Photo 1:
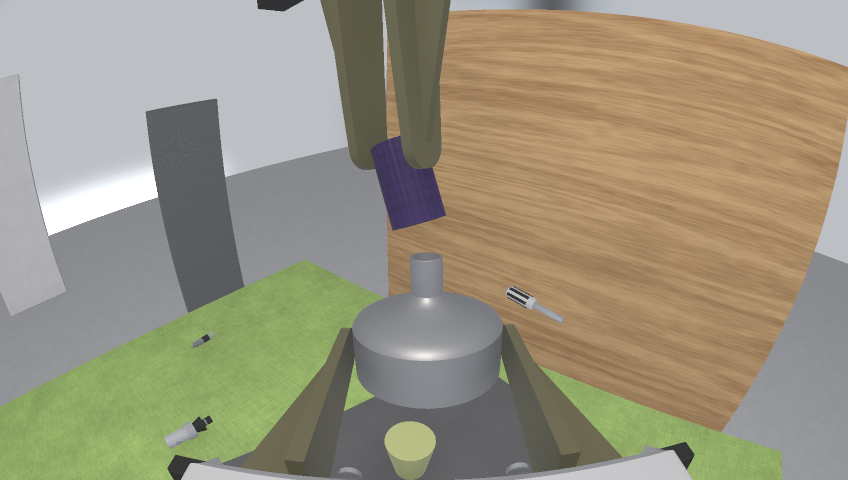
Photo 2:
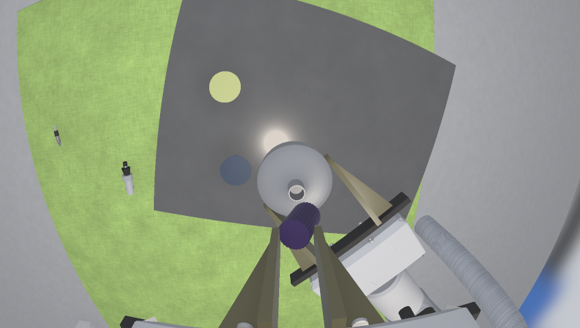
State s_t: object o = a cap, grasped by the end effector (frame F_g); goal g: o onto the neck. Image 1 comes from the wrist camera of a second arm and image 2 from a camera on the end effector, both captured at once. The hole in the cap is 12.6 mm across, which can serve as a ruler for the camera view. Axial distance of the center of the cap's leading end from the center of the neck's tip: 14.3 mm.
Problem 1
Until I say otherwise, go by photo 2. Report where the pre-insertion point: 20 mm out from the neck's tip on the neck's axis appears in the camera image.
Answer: (298, 204)

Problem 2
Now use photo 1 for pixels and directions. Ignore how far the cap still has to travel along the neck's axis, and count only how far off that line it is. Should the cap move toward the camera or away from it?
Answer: away

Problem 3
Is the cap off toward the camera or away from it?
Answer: toward

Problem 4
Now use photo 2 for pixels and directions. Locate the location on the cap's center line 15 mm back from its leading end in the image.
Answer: (299, 225)

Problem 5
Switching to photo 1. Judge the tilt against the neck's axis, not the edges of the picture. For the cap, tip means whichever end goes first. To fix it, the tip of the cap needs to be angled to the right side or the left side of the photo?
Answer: It needs to be angled to the left side.

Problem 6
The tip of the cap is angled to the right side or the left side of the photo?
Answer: It is angled to the right side.

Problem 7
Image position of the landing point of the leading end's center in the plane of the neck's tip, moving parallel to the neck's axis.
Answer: (420, 265)

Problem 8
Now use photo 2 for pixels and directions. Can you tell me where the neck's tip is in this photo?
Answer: (296, 193)

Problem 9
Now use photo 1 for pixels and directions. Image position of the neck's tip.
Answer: (426, 256)

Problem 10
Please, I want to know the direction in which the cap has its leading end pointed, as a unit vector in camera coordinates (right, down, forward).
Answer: [0.27, 0.96, 0.02]

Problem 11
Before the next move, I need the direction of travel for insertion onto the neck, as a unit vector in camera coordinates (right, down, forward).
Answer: [0.02, 0.97, 0.23]

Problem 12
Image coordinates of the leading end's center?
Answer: (419, 223)

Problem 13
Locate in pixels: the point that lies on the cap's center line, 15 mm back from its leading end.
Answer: (406, 178)

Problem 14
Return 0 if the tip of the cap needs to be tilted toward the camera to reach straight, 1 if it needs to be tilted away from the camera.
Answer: 1

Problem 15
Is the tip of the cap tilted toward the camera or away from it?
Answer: toward

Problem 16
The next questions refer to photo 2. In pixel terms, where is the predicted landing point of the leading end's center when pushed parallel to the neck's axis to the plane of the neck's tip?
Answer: (304, 207)

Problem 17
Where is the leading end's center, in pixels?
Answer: (306, 215)

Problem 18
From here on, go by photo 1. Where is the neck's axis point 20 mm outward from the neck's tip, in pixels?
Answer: (425, 200)
